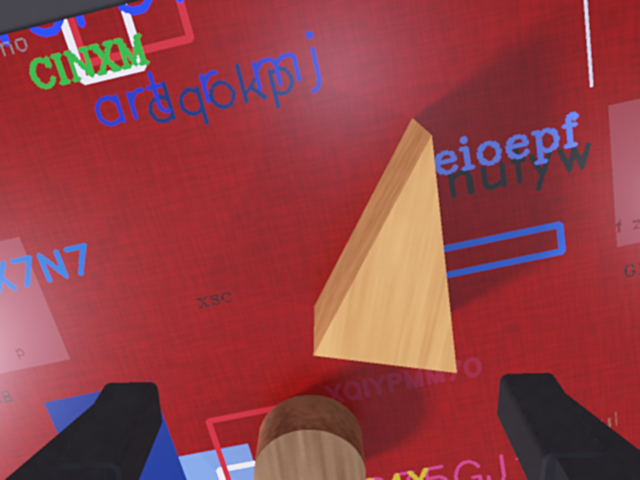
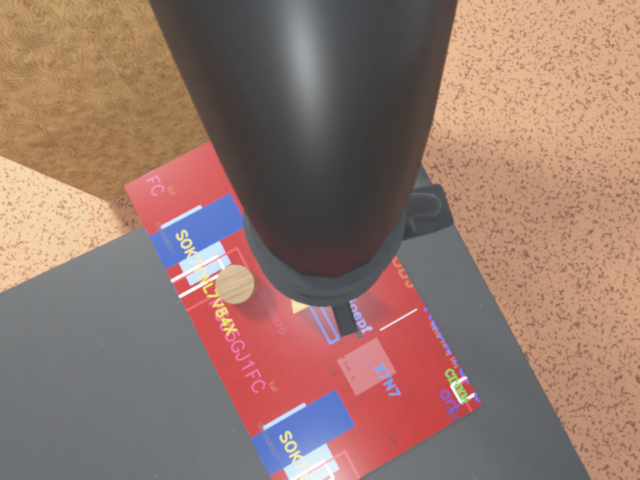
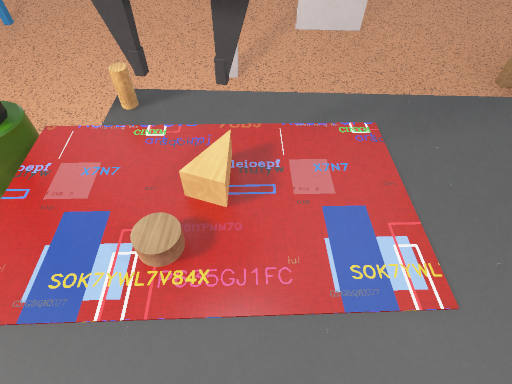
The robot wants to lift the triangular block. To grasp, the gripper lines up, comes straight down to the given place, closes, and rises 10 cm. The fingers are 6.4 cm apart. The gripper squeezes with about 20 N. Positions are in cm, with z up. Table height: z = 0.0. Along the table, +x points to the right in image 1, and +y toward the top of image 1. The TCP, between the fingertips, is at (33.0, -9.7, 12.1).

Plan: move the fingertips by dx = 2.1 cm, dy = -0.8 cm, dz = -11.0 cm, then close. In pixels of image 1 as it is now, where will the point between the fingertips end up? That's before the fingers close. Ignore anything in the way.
(380, 244)

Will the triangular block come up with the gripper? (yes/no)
yes

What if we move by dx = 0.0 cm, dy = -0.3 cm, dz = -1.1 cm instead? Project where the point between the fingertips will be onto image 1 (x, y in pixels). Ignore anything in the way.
(328, 379)

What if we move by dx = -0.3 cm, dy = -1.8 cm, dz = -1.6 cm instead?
(313, 426)

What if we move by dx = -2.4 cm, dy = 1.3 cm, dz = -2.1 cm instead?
(215, 289)
